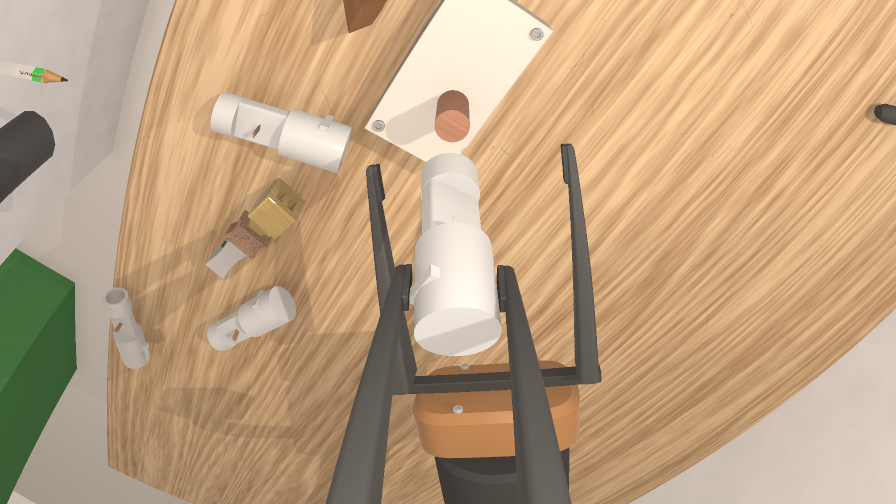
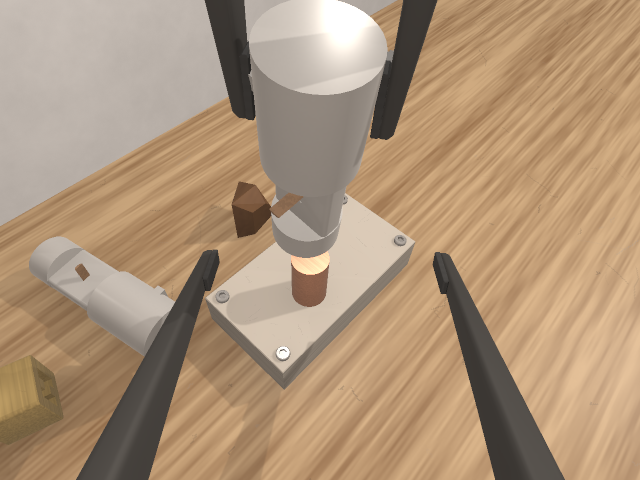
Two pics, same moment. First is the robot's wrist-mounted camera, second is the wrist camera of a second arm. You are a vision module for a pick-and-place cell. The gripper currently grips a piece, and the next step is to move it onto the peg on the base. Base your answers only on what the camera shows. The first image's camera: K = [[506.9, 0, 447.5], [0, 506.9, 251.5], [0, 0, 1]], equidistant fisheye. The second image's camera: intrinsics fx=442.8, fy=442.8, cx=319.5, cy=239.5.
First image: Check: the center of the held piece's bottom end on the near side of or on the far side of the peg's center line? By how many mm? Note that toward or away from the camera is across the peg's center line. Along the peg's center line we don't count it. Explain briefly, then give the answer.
The first image: leading end at (449, 175), peg at (452, 126)
The second image: leading end at (305, 228), peg at (310, 258)
Let g be the gap along the axis, d the offset away from the first image's camera, and s the offset to the right in the first image
s ≈ -0.4 mm
In the first image it looks 19.1 mm out along the axis: 0.39 g + 0.92 d = 19.1
In the second image it looks 10.0 mm out along the axis: 0.56 g - 0.81 d - 0.16 s = 10.0
Solving: g = 29.6 mm, d = 8.2 mm
Answer: 8.2 mm to the far side
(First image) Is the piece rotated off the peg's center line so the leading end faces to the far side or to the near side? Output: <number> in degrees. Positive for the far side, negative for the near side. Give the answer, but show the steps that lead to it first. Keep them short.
If it were straight, the piece would be seen about 29° from end-on
It's seen about 38° from end-on
Its back end leans 38 - 29 = 9° to the far side, so its leading end points to the near side
Answer: -9
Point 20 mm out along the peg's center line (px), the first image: (451, 146)
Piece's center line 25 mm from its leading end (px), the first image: (451, 219)
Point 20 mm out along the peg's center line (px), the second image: (311, 227)
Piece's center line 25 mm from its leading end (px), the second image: (308, 186)
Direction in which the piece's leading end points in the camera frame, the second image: [-0.06, 0.44, 0.89]
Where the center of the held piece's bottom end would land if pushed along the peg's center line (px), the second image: (304, 275)
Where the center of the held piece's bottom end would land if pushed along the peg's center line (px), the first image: (450, 143)
